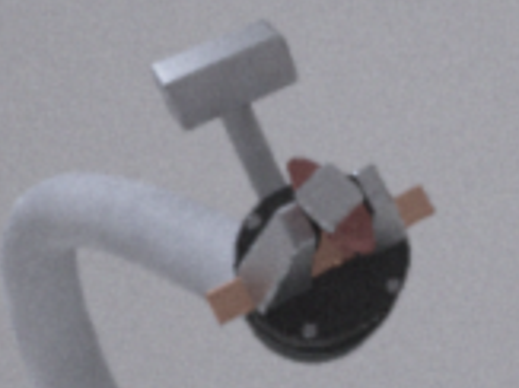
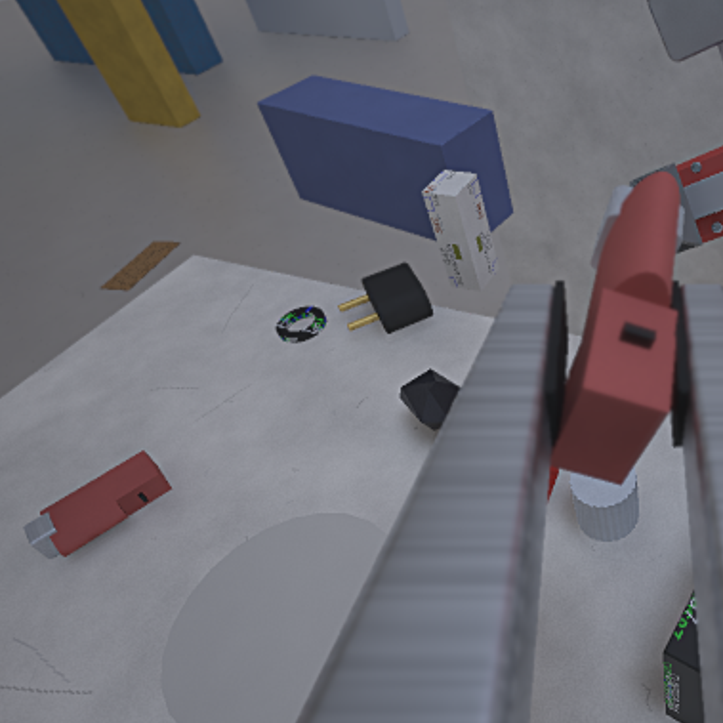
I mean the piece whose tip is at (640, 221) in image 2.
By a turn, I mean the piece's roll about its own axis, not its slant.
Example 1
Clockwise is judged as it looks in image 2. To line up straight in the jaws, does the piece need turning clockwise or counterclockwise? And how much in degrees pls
17° counterclockwise
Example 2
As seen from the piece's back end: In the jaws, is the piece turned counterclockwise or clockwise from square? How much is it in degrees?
17° clockwise
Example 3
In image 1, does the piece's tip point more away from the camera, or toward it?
Toward
